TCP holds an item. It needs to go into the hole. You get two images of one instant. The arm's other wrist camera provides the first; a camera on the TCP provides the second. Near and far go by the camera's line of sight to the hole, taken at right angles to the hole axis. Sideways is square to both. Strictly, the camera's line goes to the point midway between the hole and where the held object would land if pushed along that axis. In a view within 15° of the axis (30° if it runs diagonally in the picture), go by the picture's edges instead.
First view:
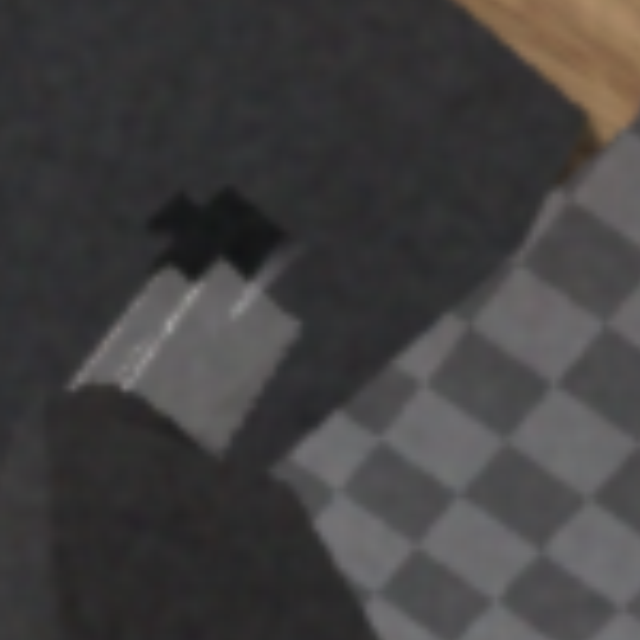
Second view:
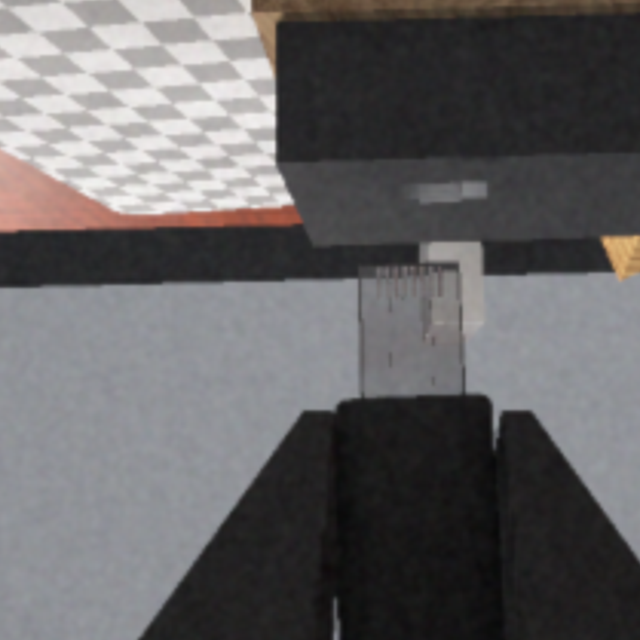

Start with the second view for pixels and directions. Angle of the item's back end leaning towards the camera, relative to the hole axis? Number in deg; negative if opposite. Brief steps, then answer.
If it were straight, the item would be seen about 79° from end-on
It's seen about 79° from end-on
Its back end leans 79 - 79 = 0°
=> 0
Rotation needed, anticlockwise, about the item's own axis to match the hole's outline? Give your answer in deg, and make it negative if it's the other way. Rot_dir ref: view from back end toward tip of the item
-1
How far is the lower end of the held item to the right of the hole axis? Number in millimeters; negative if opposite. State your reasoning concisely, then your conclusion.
Tip at (408, 268), hole at (441, 190)
Gap along the axis ≈ 9.9 mm
Pushed straight in, it lands at (406, 187)
Its miss has a component of 35.0 px to the left
Scale that way ≈ 8.23 px/mm
Offset = 35.0 / 8.23 = 4.3 mm
=> -4.3
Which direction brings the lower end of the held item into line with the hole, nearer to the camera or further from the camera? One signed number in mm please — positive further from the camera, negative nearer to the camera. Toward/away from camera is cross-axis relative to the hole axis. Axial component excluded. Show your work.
The second view: tip at (408, 268), hole at (441, 190)
The first view: tip at (217, 336), hole at (221, 260)
Let g be the gap along the axis, d the offset away from the second view's camera, and s the offset to the right in the second view
s ≈ -4.2 mm
In the second view it looks 8.9 mm out along the axis: 0.96 g + 0.27 d + 0.01 s = 8.9
In the first view it looks 2.6 mm across the axis (right is positive): -1.0 d - 0.08 s = 2.6
Solving: g = 10.0 mm, d = -2.3 mm
=> 2.3
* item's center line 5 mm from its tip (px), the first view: (184, 384)
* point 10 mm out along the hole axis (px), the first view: (159, 347)
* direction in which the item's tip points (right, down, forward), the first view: [0.37, -0.44, 0.82]
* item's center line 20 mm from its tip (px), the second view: (415, 444)
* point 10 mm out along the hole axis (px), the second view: (444, 271)
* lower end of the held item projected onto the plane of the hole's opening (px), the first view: (277, 249)
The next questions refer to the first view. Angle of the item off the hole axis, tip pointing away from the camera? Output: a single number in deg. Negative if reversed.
0
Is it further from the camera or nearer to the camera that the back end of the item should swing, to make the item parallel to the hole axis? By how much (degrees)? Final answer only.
0°
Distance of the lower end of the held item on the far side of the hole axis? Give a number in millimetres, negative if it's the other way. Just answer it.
-4.0
